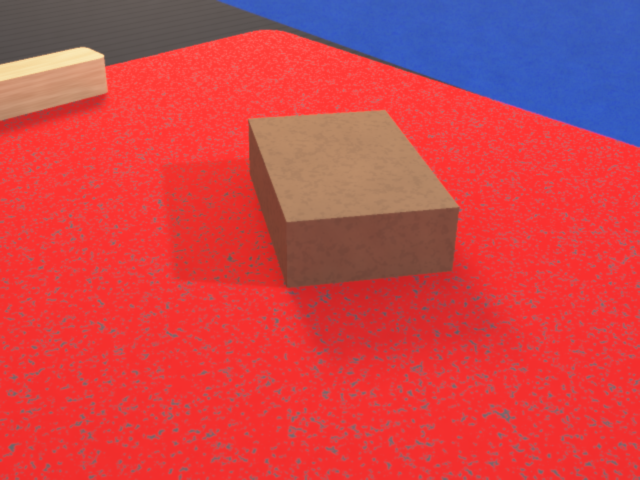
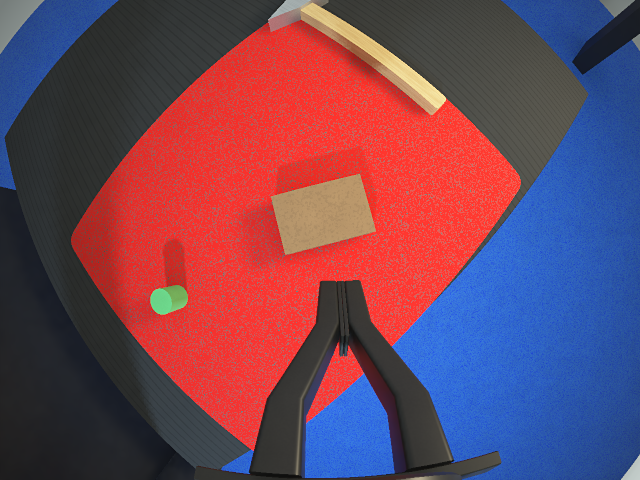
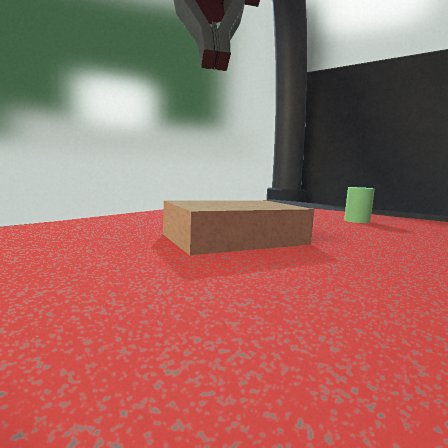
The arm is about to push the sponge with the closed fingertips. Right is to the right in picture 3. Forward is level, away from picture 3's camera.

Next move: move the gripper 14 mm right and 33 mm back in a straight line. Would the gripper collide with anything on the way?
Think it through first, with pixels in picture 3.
Path of the gripper's tip: (215, 60) to (233, 44)
Height above the table: 142 mm to 142 mm
Nothing is in the way.
Answer: No.
